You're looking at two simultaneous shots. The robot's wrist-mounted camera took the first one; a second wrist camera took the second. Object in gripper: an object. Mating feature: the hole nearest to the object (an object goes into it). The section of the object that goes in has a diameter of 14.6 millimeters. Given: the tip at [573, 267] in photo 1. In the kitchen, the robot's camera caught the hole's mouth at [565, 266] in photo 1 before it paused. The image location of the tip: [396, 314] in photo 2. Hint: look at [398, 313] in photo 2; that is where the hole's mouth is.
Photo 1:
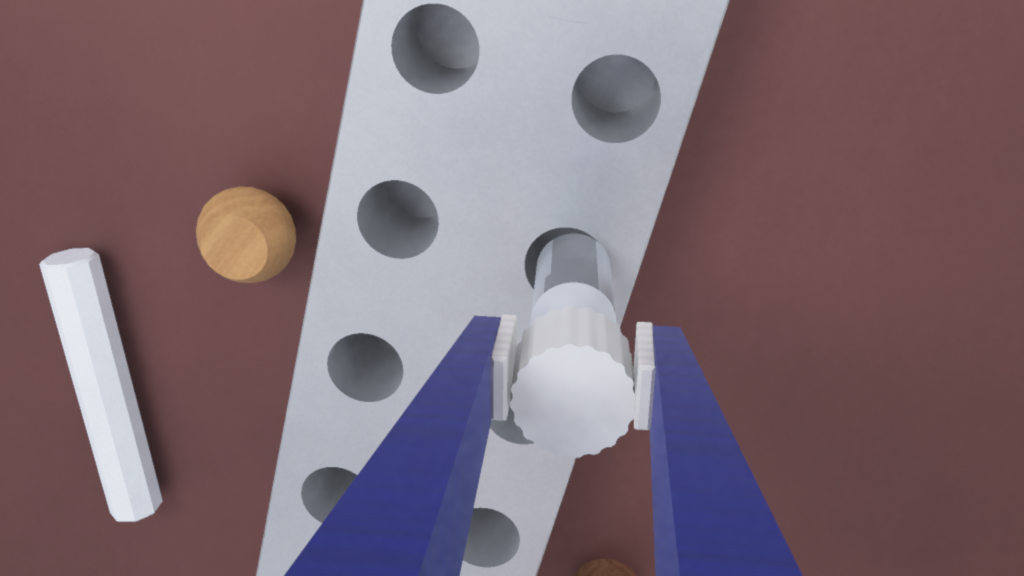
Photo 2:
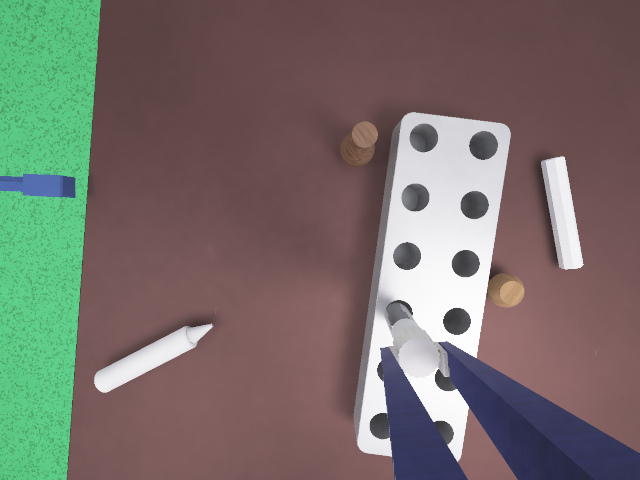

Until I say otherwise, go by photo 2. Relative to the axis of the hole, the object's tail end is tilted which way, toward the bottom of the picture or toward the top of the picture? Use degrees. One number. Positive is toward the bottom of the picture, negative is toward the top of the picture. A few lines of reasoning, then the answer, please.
Tip at [396, 314]
50 mm back along its center line: [414, 349]
If it were straight, that would be at [418, 345]
The difference has a component of 4.9 px toward the bottom of the picture
At about 2.16 px/mm, that's 4.9 / 2.16 = 2.3 mm
Its tail end leans asin(2.3 / 50) = 3° that way, so its tip points toward the top of the picture
So: 3

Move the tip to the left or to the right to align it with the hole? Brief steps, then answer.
Tip at [396, 314], hole at [398, 313]
Gap along the axis ≈ 0.5 mm
Pushed straight in, it lands at [396, 314]
Its miss has a component of 2.6 px to the left
Scale that way ≈ 1.68 px/mm
Offset = 2.6 / 1.68 = 1.5 mm
So: right

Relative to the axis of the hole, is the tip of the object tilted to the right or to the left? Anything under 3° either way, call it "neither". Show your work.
Tip at [396, 314]
50 mm back along its center line: [414, 349]
If it were straight, that would be at [418, 345]
The difference has a component of 3.9 px to the left
At about 2.2 px/mm, that's 3.9 / 2.2 = 1.8 mm
Its tail end leans asin(1.8 / 50) = 2° that way, so its tip points to the right
So: neither
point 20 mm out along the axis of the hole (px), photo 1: [560, 307]
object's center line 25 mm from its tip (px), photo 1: [573, 314]
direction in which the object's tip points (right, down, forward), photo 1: [0.06, -0.35, 0.93]
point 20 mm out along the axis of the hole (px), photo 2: [406, 323]
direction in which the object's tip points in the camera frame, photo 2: [0.05, -0.10, 0.99]
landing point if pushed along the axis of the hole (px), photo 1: [573, 266]

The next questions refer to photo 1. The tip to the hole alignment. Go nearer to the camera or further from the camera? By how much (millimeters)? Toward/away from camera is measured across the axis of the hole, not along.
0.3 mm further
